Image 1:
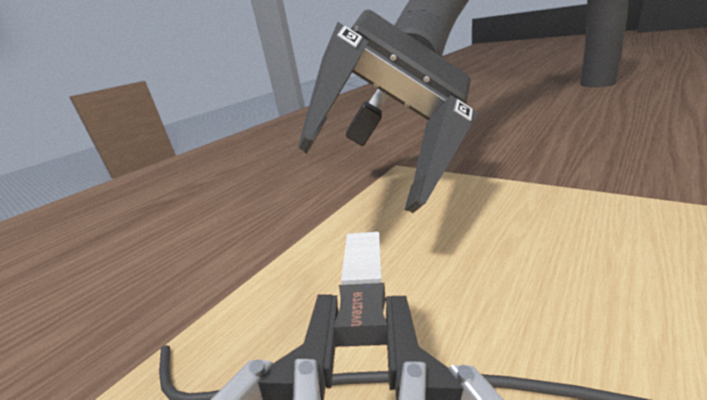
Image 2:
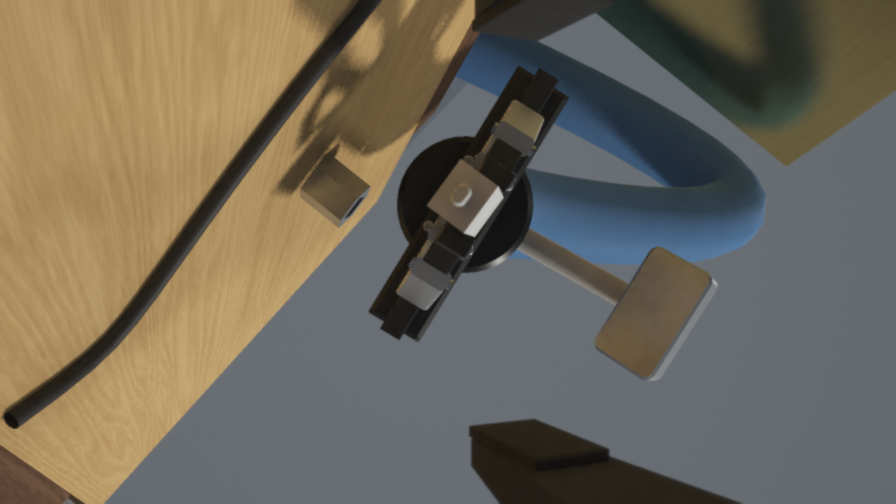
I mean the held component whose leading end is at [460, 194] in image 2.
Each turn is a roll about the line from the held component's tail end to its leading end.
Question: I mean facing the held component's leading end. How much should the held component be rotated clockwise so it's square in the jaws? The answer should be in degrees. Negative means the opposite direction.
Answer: -4.8
